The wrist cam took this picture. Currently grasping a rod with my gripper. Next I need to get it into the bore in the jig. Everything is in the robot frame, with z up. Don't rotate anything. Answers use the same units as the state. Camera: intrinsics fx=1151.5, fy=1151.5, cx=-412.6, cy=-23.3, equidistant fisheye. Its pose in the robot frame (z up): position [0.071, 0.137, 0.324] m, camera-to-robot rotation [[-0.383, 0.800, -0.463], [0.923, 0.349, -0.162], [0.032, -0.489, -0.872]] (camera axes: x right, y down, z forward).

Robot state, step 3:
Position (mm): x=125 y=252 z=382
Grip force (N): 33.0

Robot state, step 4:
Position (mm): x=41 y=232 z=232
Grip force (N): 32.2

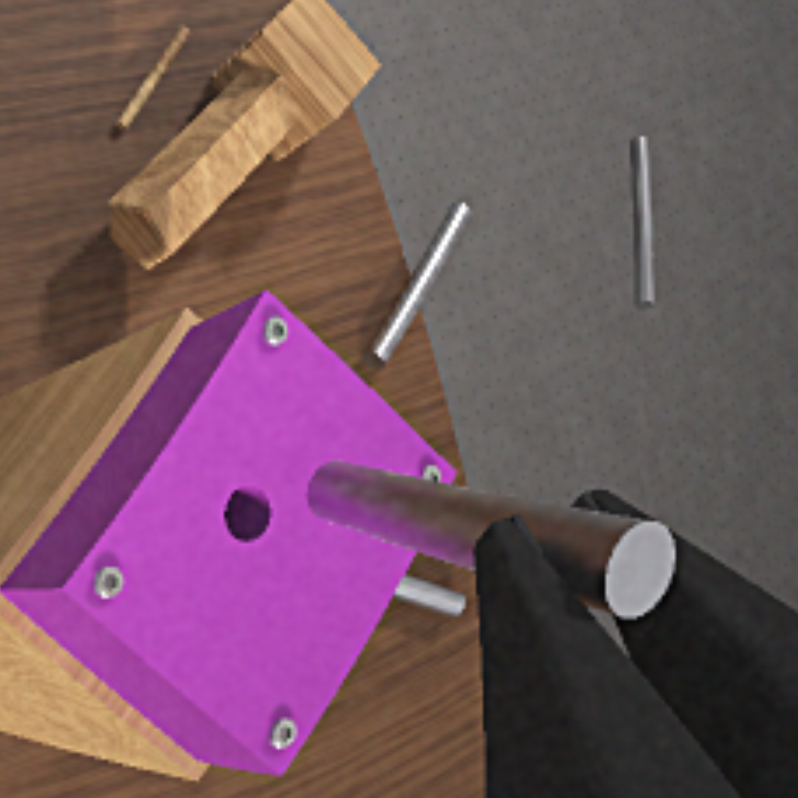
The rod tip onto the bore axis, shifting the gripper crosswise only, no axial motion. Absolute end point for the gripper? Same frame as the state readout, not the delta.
x=42 y=232 z=232
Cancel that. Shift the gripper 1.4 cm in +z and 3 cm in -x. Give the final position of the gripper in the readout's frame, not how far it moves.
x=11 y=232 z=246
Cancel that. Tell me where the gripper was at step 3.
x=125 y=252 z=382
